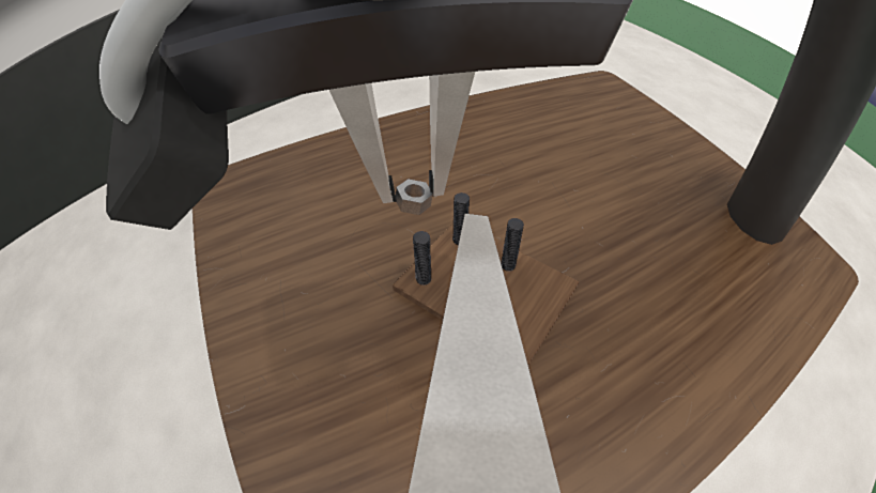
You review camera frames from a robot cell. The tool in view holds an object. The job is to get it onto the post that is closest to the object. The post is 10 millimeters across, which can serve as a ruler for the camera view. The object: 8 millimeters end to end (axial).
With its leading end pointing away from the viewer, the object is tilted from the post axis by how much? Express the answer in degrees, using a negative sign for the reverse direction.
-1

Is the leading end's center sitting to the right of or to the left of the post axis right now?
Left

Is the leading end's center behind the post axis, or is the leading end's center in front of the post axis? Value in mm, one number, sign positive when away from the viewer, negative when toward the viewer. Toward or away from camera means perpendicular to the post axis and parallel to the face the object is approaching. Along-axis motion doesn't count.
-0.3

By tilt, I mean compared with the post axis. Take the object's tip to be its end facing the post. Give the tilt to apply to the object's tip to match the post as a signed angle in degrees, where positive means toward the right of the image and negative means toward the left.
+9°

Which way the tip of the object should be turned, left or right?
It should be turned to the right.
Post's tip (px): [421, 237]
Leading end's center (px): [412, 203]
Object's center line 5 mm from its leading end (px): [413, 195]
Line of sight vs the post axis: 43°
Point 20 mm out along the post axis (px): [420, 210]
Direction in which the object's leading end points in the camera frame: [-0.20, 0.69, 0.69]

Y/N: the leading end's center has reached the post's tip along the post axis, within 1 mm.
No
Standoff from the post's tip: 26.0 mm
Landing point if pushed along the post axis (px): [415, 237]
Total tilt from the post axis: 9°
